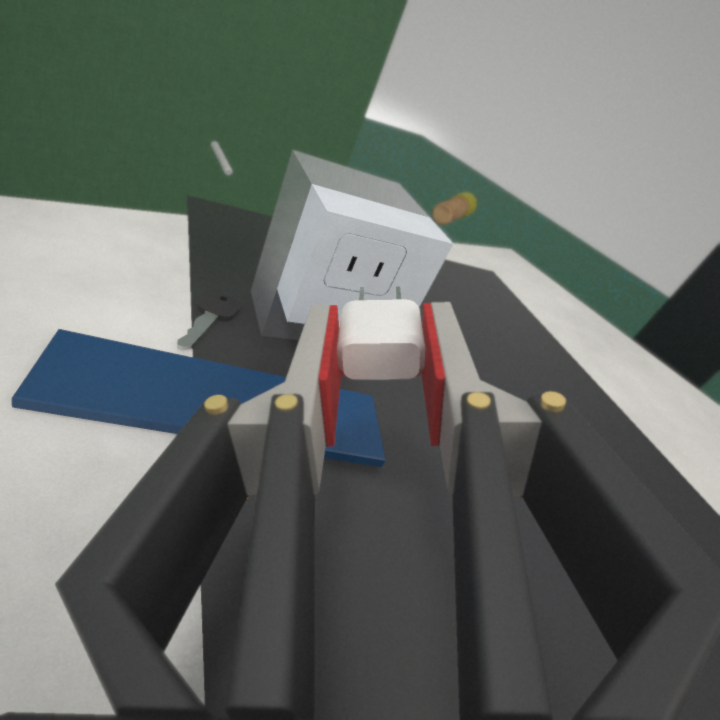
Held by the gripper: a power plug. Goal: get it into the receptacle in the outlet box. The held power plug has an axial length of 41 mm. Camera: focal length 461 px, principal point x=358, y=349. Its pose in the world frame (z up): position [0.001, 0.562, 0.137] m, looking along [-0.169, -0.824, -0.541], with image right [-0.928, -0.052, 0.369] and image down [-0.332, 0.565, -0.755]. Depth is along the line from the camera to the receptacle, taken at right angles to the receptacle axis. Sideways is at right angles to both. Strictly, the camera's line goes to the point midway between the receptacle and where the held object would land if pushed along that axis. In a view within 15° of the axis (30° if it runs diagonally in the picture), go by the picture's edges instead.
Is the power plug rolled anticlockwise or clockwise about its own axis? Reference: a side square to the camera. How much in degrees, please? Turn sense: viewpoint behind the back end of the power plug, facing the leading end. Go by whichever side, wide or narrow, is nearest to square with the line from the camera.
0 degrees
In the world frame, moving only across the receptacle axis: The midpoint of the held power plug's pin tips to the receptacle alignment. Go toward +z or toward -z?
-z
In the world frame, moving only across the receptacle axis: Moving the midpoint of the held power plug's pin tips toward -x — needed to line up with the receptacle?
yes
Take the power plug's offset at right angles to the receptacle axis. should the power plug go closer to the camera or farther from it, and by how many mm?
farther from the camera, 8 mm
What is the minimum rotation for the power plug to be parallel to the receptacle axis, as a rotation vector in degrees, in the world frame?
[0, 0, 21]
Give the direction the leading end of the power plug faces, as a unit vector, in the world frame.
[0.02, -1.00, 0.00]
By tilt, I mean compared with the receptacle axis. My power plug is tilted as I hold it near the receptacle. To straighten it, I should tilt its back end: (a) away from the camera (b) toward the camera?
a
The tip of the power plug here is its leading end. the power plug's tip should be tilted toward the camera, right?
yes
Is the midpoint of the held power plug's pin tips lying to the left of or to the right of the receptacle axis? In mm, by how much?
1 mm left
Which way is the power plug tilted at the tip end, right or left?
Right
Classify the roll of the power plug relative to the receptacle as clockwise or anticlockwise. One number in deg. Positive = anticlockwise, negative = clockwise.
24
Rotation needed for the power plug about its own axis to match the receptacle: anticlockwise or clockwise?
clockwise
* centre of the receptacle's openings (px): x=365, y=266
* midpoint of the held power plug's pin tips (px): x=380, y=294
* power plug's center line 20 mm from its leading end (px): x=380, y=323
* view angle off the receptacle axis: 37 degrees
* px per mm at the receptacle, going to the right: 2.4
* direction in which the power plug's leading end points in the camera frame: [0.03, -0.57, 0.82]
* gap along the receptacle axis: 29 mm
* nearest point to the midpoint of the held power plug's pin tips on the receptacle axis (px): x=389, y=307
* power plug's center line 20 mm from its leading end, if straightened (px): x=400, y=328
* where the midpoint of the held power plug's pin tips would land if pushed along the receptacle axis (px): x=356, y=253
